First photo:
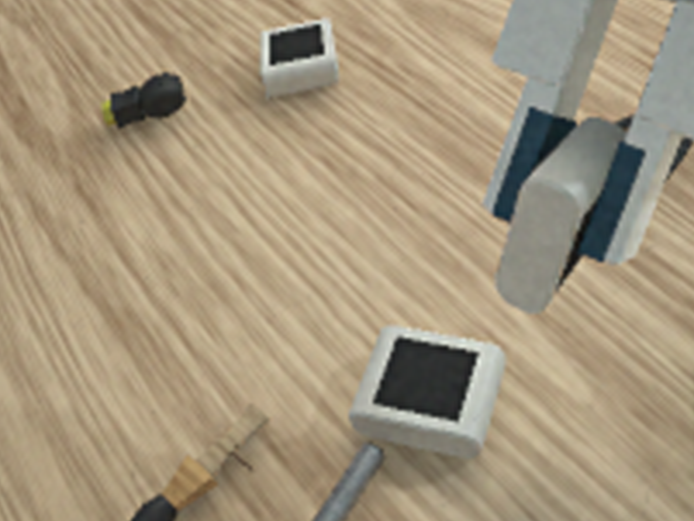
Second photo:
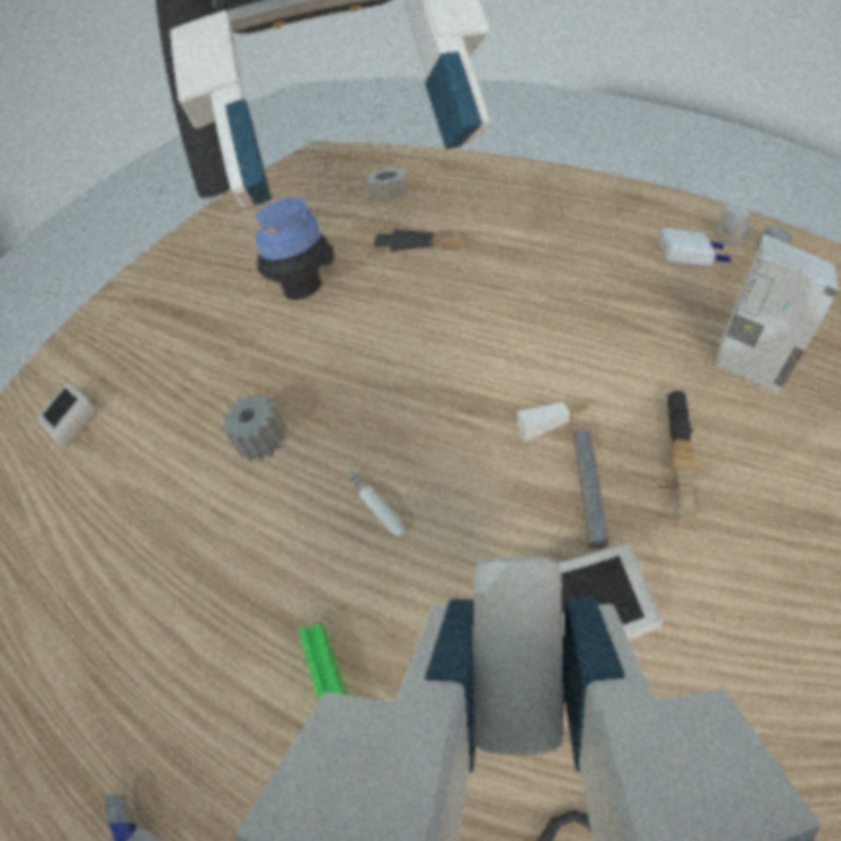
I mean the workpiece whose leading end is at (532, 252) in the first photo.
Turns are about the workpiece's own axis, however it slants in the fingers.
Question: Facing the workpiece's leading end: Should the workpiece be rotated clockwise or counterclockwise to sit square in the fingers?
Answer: counterclockwise

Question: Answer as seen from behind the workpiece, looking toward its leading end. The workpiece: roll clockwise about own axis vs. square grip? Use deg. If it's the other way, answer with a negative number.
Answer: -6

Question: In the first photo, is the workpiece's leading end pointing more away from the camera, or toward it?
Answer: toward

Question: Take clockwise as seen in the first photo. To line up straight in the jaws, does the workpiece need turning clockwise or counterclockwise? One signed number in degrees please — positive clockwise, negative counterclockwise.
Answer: -6
